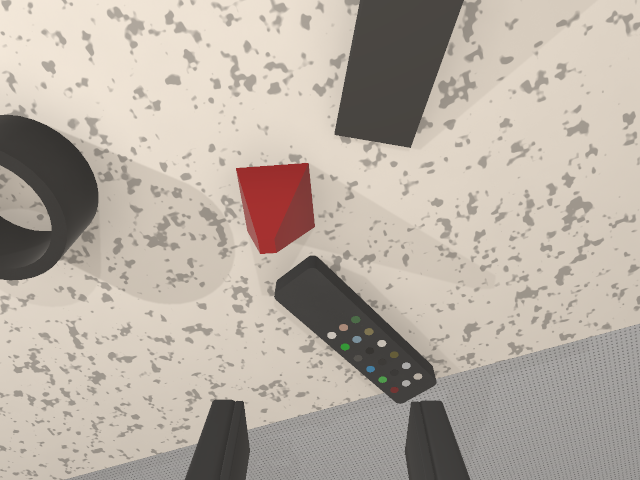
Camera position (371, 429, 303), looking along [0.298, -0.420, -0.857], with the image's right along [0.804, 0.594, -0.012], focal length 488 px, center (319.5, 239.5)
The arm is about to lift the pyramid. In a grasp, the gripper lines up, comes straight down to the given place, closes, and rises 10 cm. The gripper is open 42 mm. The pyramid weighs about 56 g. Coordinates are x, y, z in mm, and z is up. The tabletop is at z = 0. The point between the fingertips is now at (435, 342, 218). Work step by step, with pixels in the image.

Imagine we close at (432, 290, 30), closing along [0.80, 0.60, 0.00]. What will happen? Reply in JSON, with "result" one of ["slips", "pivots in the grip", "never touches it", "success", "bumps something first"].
Open fingertips: (240, 217) and (306, 217)
Their height above the table: 30 mm
Way in: clear.
The fingers overlap it by 33 mm from their tips.
Width at the pads: 30 mm
Once gripped, the pads press on it about 15° from head-on.
Weight: about 56 g
Center of mass: (274, 211), 1 mm horizontally from the middle of where it's gripped
The pads can hold that.
Answer: {"result": "success"}
